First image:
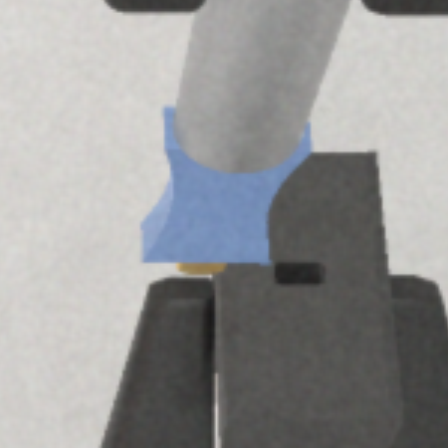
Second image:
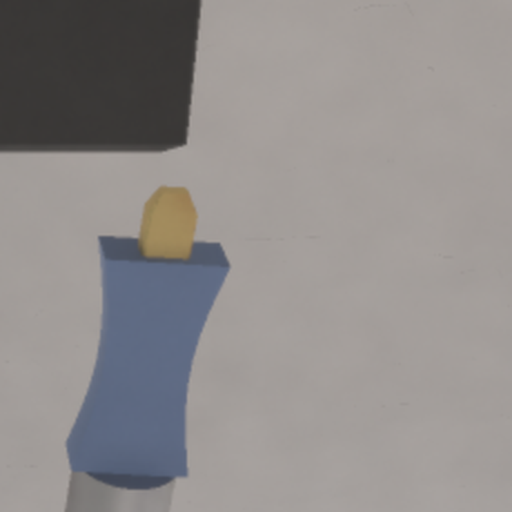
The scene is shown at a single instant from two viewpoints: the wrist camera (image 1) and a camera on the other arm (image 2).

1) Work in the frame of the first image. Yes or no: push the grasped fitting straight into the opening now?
No. Tilt the grasped fitting's back end 4° to the left, pivoting on its tip. Move the grasped fitting 9.9 mm to the right and 5.3 mm further from the camera. Then slide it straight in.
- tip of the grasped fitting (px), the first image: [197, 268]
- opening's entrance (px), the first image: [299, 272]
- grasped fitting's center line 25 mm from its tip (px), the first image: [227, 162]
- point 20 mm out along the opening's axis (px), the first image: [318, 197]
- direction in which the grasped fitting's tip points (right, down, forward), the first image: [-0.01, 0.52, 0.86]
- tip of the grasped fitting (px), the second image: [174, 190]
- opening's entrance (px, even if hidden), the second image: [59, 81]
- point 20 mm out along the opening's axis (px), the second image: [47, 264]
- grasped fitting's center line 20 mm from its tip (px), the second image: [143, 365]
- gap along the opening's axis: 9.7 mm
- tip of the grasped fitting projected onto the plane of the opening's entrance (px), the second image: [184, 96]
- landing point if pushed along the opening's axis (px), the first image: [194, 302]
